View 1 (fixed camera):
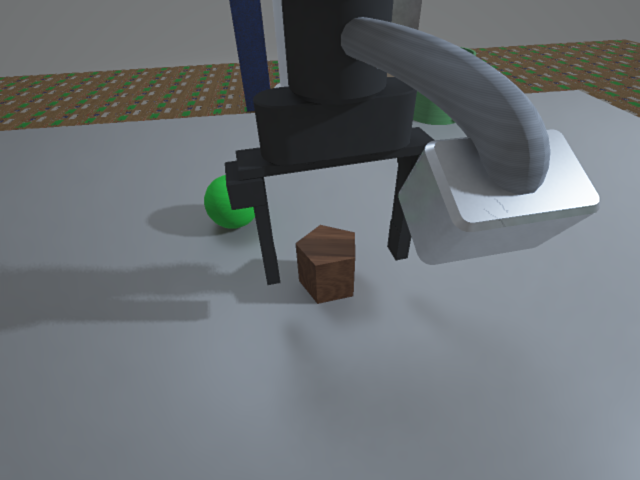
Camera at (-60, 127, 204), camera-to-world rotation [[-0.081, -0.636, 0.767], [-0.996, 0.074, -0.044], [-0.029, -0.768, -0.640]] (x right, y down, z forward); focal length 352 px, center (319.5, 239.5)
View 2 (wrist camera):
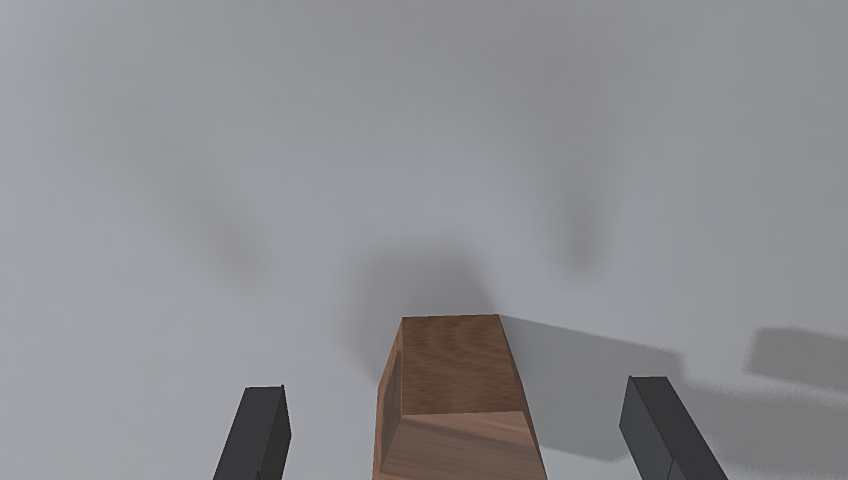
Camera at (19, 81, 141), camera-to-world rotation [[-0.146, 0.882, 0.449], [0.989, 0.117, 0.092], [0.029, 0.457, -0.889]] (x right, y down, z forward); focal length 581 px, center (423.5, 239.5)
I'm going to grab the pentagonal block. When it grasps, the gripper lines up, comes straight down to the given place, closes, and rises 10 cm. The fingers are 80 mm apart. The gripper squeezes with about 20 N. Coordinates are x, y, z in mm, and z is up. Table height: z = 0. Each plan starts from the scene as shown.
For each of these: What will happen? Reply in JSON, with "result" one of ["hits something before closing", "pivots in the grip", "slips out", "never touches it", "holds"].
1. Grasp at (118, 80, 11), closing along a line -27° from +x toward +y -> {"result": "never touches it"}
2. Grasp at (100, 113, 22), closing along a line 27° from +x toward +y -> {"result": "hits something before closing"}
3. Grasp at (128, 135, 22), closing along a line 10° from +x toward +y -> {"result": "slips out"}
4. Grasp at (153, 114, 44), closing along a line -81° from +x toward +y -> {"result": "never touches it"}
